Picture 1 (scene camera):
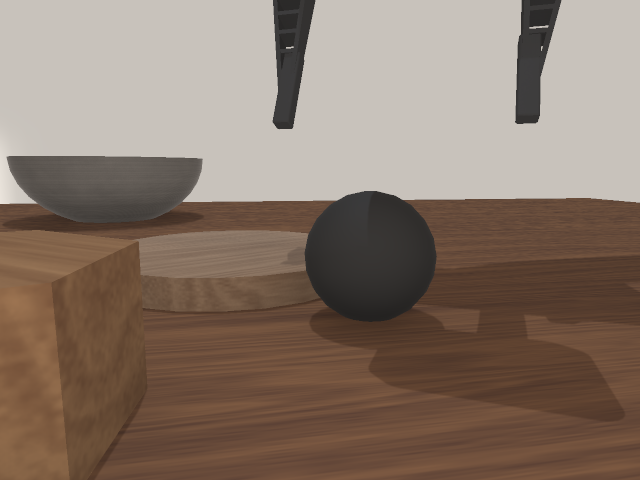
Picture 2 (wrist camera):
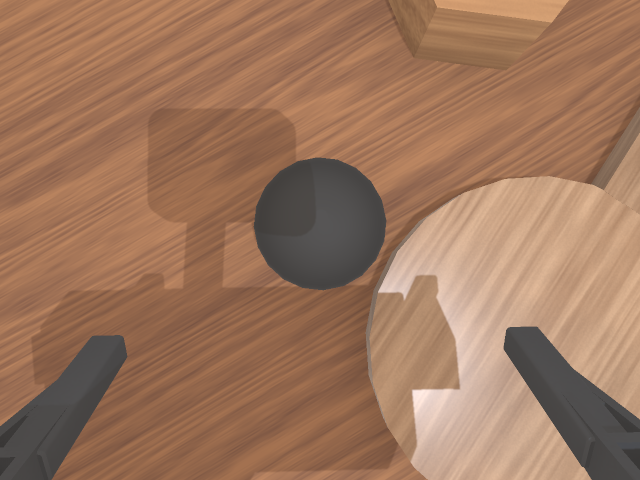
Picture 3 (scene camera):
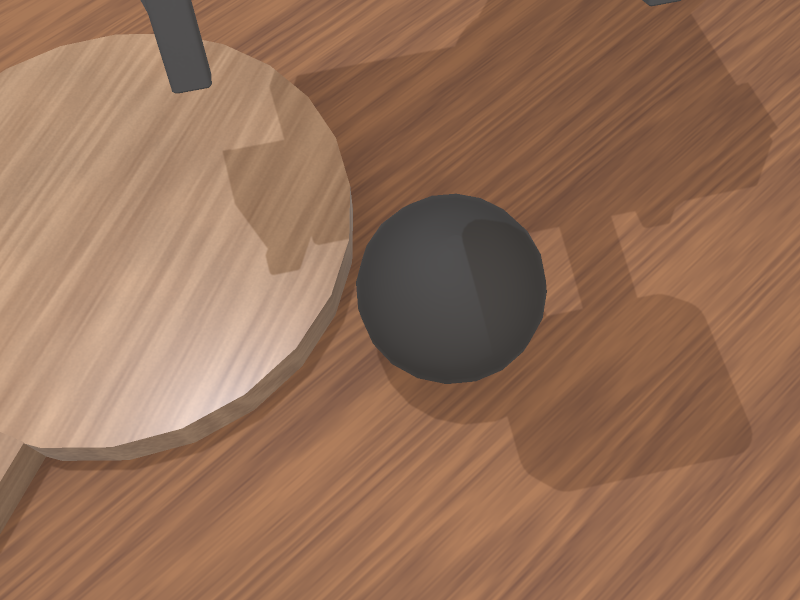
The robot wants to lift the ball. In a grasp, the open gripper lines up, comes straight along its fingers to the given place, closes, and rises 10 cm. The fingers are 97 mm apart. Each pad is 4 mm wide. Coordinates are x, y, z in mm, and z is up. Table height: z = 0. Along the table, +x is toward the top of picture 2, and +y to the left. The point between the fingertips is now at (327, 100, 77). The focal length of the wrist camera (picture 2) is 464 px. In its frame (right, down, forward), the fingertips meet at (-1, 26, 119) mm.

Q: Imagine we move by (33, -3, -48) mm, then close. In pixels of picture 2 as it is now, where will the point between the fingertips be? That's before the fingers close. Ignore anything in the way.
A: (324, 231)

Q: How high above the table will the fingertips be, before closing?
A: 29 mm

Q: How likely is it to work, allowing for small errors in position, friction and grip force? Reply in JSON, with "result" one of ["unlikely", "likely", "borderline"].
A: {"result": "likely"}
